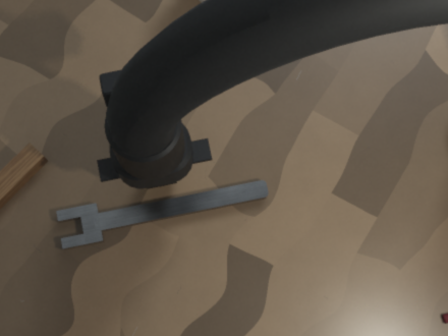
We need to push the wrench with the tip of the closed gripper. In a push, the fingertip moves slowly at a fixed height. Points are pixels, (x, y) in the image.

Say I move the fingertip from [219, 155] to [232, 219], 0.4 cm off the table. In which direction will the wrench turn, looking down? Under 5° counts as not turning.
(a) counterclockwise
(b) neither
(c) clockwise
c
